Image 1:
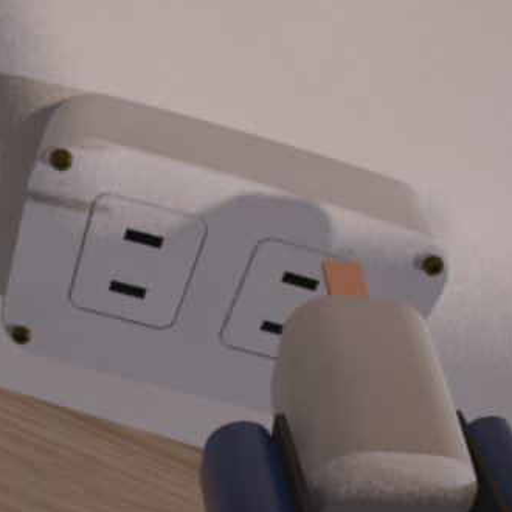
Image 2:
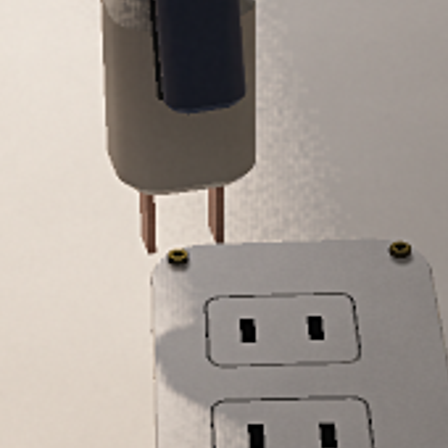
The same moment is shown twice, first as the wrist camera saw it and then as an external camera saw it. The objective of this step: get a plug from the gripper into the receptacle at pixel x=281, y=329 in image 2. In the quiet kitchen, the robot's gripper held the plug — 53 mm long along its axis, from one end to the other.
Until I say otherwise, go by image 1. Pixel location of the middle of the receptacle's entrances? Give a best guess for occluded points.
(289, 305)

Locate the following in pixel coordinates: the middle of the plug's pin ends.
(332, 294)

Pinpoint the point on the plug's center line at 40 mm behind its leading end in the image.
(368, 463)

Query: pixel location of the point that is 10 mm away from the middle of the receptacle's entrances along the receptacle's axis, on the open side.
(293, 335)

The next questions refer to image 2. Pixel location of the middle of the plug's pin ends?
(182, 241)

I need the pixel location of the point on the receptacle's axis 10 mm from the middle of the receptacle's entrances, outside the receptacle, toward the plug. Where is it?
(282, 285)

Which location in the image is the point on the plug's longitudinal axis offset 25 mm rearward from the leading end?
(179, 123)

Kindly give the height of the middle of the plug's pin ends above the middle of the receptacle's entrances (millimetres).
21.3 mm

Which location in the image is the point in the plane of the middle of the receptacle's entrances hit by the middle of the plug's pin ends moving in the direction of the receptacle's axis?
(184, 334)

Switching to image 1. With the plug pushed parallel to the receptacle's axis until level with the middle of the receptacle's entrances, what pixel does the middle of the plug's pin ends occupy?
(318, 231)

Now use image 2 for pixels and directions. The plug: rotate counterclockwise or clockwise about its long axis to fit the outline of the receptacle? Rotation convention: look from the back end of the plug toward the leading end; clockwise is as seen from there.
clockwise

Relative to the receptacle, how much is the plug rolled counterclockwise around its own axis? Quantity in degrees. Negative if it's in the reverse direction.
11

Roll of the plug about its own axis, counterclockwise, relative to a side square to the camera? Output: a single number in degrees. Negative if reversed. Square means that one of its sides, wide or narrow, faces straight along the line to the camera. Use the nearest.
12

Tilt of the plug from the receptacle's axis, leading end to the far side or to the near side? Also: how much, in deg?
near side, 1 deg

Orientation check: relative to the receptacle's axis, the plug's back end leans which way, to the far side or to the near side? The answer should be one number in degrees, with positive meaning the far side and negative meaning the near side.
1
